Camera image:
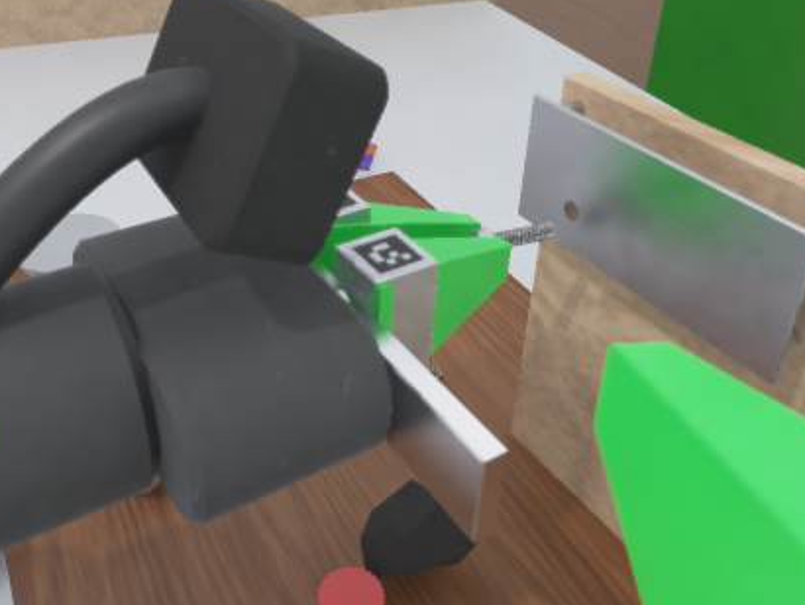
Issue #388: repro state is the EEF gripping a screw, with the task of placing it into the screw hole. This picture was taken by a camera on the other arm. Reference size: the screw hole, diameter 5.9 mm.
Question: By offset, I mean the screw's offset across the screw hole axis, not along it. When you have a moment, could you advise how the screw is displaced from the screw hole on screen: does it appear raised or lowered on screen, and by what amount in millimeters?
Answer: Lowered, 3.2 mm
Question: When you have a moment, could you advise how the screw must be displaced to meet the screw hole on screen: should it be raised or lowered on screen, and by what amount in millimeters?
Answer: Raised, 3.2 mm
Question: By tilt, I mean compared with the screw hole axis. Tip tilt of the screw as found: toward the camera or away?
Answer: As found, the tip is tilted 7° toward the camera.
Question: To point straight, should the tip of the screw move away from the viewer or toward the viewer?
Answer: away
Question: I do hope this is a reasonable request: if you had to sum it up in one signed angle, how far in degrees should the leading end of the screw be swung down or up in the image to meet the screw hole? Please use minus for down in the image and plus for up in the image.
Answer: +7°
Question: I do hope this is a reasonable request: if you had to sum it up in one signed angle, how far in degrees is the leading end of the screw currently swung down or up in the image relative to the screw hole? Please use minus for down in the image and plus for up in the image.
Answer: -7°
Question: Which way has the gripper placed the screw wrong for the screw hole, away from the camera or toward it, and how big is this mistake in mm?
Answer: Away from the camera, 2.8 mm.
